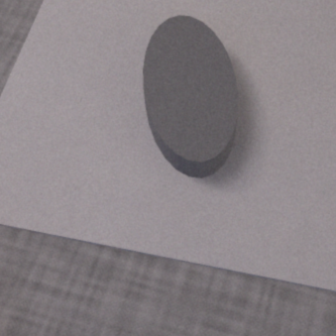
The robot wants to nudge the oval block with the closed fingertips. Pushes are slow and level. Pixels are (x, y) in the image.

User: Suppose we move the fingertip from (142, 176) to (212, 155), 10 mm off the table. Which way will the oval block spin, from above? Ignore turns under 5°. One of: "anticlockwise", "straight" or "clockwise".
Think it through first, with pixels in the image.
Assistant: In the image, it goes mostly right.
The center of mass is at (189, 92).
The push's line passes below the center of mass.
Pushing right, below the center of mass, turns it counterclockwise.
Answer: anticlockwise
